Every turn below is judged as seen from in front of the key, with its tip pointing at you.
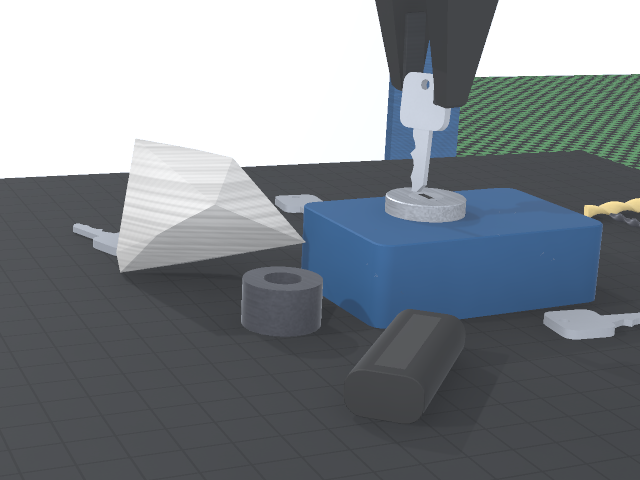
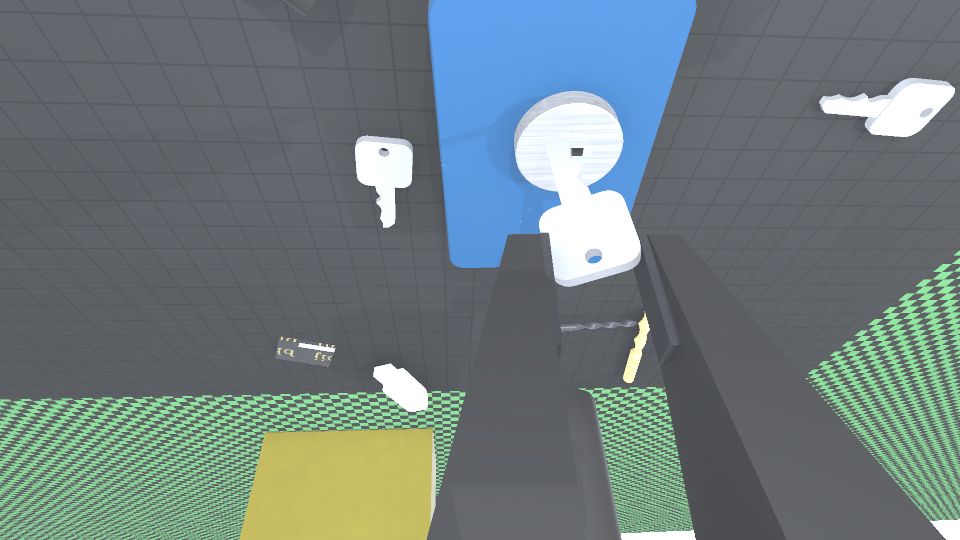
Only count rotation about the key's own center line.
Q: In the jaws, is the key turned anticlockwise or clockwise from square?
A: clockwise
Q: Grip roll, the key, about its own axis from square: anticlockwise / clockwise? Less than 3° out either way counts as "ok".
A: clockwise
